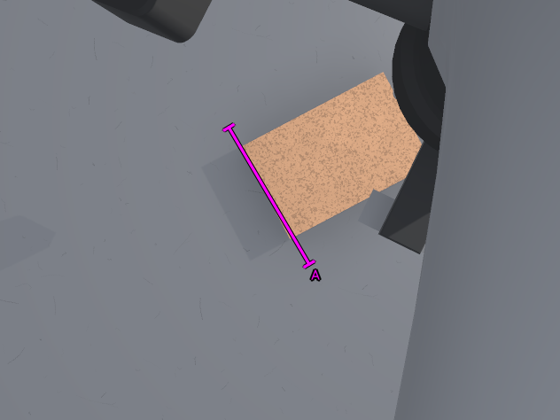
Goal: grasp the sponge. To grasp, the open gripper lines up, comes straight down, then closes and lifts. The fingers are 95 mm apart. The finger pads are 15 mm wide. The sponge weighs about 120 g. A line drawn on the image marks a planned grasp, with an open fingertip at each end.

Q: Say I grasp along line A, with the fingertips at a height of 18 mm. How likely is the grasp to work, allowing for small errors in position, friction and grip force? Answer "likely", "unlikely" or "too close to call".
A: likely
